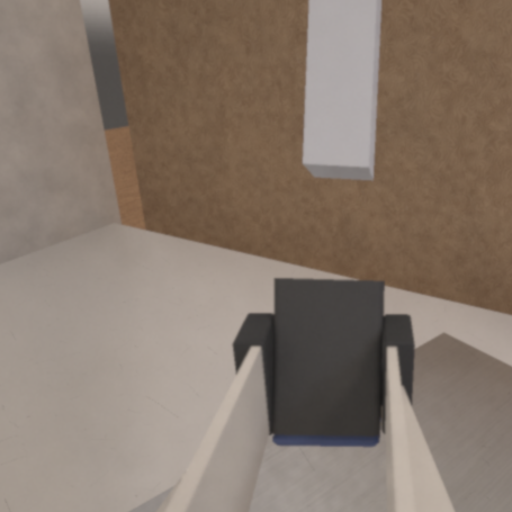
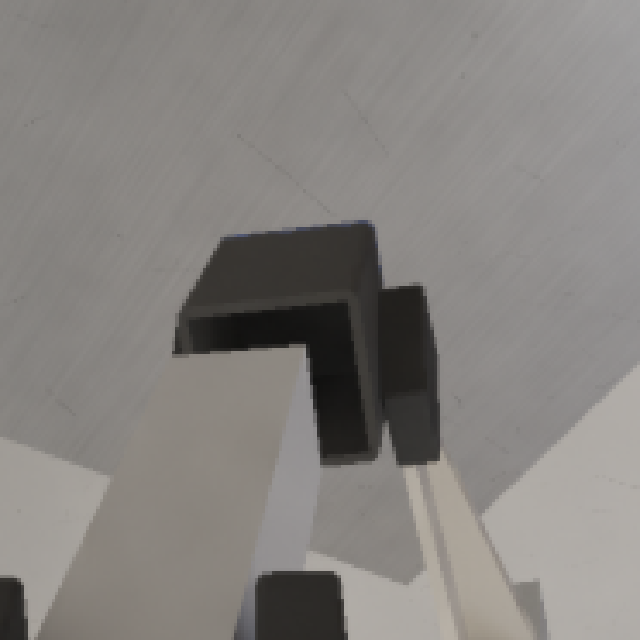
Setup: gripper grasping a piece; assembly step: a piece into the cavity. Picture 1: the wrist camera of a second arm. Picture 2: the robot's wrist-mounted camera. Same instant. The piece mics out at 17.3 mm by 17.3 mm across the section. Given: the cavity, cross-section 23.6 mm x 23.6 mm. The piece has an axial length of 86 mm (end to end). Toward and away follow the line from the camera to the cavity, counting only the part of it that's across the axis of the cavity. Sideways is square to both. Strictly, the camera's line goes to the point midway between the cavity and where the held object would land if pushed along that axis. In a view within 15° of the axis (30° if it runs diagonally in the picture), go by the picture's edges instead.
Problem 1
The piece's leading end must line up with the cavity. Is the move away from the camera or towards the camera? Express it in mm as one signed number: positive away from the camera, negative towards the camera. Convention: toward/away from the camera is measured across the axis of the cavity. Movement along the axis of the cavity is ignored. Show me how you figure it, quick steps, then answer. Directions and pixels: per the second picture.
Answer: The second picture: tip at [247, 415], cavity at [279, 386]
The first picture: tip at [340, 172], cavity at [334, 279]
Let g be the gap along the axis, d the offset away from the second picture's camera, and s the offset to the right in the second picture
s ≈ -2.9 mm
In the second picture it looks 4.8 mm out along the axis: 0.36 g + 0.93 d + 0.02 s = 4.8
In the first picture it looks 29.7 mm out along the axis: 1.0 g = 29.7
Solving: g = 29.7 mm, d = -6.3 mm
Answer: 6.3
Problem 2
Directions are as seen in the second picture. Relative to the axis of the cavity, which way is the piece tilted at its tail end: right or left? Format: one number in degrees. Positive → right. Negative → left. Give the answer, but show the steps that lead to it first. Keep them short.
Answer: Tip at [247, 415]
50 mm back along its center line: [192, 590]
If it were straight, that would be at [180, 591]
The difference has a component of 10.6 px right
At about 10.0 px/mm, that's 10.6 / 10.0 = 1.1 mm
Its tail end leans asin(1.1 / 50) = 1° that way, so its tip points left
Answer: 1
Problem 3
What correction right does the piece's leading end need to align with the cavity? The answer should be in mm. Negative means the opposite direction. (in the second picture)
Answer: 2.9
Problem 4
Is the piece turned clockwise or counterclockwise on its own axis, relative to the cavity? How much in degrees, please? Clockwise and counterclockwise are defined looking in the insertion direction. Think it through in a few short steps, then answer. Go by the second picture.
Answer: Across its tip, its midline runs from [180, 420] to [313, 409]
Matched to the cavity, that would run from [181, 422] to [313, 407]
So it's rolled about 2° clockwise
Answer: Clockwise, 2°
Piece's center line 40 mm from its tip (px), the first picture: [346, 24]
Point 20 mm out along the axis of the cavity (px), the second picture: [263, 436]
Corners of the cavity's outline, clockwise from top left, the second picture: [186, 318], [347, 300], [370, 452], [215, 468]
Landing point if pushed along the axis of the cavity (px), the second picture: [274, 342]
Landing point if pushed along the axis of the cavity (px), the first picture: [338, 279]
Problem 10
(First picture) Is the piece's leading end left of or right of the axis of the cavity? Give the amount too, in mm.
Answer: Right, 1.0 mm
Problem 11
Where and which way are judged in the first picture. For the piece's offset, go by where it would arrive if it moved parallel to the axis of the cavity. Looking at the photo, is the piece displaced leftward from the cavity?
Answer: No
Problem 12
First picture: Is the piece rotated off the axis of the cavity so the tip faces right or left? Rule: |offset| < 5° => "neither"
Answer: neither
